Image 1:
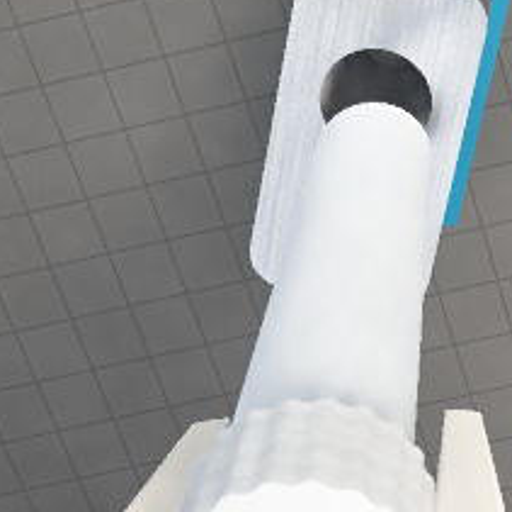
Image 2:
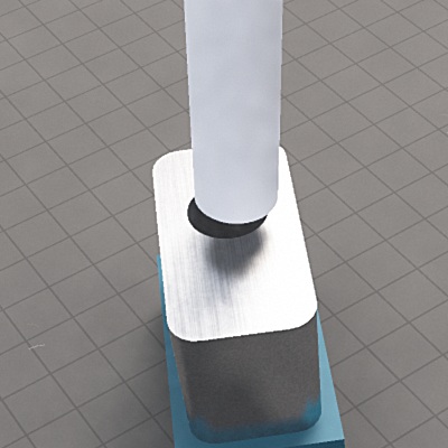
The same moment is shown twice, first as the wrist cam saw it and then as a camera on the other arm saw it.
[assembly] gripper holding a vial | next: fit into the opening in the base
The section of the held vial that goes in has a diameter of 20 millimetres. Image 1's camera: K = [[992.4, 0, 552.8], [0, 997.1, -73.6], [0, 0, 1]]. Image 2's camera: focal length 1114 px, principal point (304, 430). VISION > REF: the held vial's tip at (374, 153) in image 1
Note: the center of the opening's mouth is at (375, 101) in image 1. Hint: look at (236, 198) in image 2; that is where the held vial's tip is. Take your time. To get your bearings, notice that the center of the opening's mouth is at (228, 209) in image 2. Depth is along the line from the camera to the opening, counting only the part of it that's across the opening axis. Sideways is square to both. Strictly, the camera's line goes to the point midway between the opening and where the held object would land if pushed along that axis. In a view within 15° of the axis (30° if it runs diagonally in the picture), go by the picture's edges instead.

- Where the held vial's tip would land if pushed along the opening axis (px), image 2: (239, 224)
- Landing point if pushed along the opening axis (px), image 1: (382, 132)
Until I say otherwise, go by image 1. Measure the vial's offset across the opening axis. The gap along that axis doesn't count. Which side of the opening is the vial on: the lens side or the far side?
the far side
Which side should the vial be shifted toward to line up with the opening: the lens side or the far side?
the lens side
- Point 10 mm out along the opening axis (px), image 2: (224, 178)
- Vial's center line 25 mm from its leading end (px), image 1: (360, 230)
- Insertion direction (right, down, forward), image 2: [0.04, 0.59, 0.80]
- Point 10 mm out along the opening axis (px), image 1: (366, 125)
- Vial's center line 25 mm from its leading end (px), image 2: (235, 110)
